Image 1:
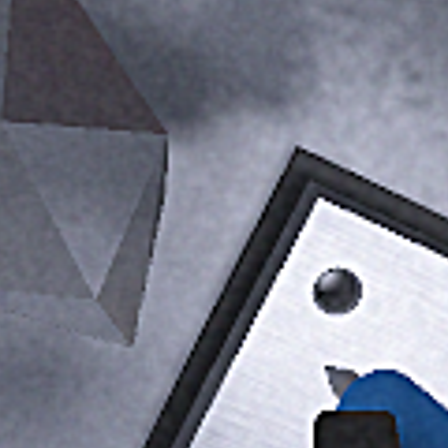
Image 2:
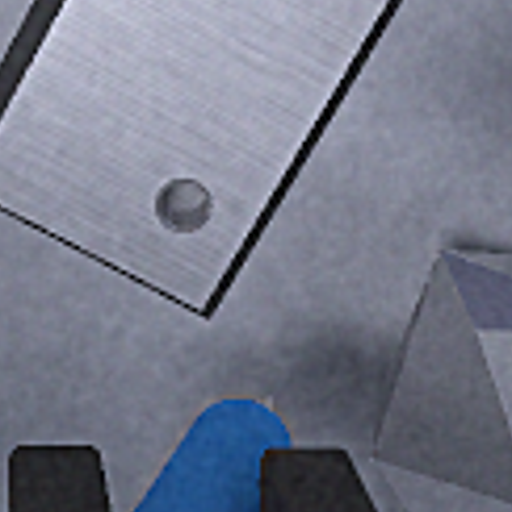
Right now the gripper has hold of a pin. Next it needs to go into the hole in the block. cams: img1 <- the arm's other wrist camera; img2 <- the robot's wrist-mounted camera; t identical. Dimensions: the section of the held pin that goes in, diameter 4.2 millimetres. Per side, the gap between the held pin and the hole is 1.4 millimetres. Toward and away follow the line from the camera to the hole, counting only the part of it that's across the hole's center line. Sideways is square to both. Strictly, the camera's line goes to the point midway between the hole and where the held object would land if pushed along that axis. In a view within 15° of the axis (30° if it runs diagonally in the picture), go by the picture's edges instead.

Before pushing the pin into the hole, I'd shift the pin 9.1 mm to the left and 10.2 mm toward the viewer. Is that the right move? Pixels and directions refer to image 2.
No. Tilt the pin's tail end 14° to the right and 2° away from the viewer, pivoting on its tip. Then make that move, and push it straight in.
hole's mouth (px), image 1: [337, 291]
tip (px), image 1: [327, 367]
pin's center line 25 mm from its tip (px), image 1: [405, 438]
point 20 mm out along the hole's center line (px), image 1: [356, 331]
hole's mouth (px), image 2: [184, 205]
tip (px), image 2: [269, 398]
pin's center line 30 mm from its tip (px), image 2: [214, 492]
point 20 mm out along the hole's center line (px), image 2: [185, 241]
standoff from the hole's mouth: 57.5 mm
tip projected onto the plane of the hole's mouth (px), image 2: [249, 263]
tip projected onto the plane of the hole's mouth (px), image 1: [277, 245]
